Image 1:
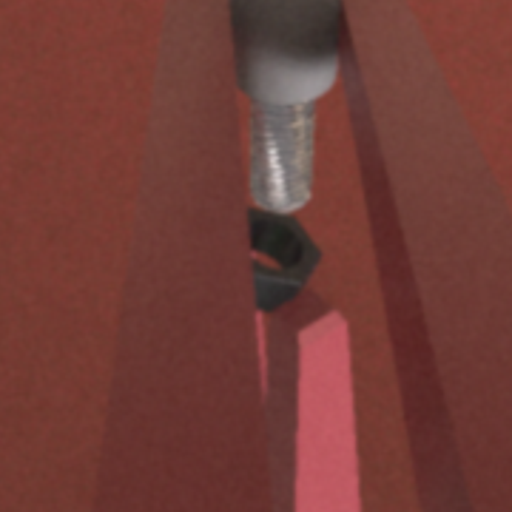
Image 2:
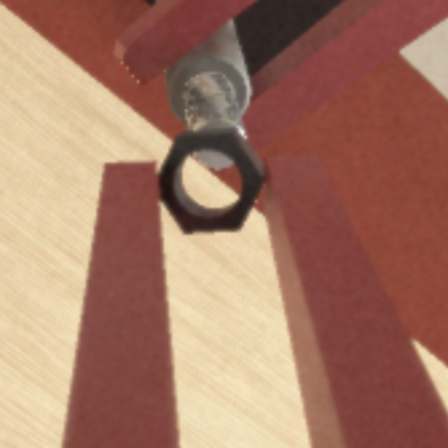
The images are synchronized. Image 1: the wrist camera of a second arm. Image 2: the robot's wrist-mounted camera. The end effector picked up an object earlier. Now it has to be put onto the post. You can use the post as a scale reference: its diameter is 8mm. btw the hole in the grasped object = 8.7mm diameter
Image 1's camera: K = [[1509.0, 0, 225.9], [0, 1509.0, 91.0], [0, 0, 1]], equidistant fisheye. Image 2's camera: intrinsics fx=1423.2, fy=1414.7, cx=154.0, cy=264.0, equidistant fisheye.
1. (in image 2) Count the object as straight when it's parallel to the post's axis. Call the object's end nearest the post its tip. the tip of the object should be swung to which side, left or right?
left

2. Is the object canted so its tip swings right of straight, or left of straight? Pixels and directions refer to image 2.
Right

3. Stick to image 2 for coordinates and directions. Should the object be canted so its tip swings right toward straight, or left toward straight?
Left

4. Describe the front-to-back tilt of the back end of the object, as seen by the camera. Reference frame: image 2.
Leaning toward the camera

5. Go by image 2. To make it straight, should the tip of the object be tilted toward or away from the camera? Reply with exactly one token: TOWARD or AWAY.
TOWARD

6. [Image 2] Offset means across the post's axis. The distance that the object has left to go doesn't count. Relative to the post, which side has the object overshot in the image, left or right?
Left

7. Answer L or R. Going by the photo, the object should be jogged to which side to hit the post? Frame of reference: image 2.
R

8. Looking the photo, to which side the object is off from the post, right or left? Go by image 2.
Left
